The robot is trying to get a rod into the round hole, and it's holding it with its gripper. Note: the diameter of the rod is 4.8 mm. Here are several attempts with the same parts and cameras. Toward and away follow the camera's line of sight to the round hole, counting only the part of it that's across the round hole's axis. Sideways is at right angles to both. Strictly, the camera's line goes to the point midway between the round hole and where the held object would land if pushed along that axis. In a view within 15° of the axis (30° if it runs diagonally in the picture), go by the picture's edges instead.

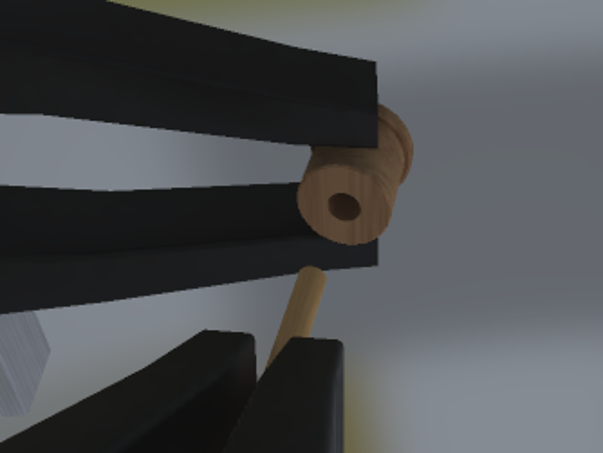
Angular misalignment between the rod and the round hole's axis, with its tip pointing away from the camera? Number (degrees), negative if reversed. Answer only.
0
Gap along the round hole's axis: 0.0218 m

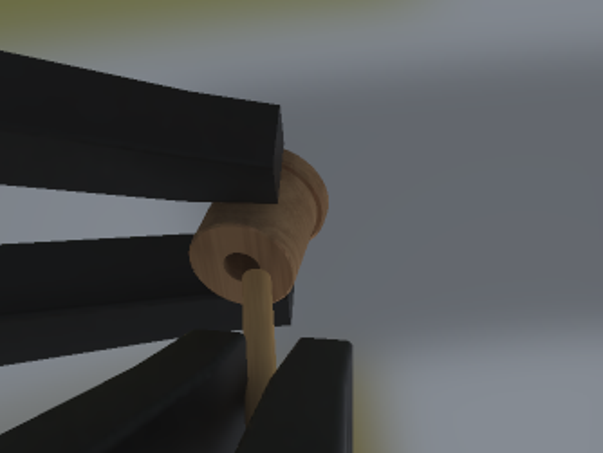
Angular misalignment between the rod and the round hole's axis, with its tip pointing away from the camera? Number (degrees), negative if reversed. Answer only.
8
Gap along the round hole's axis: 0.0023 m
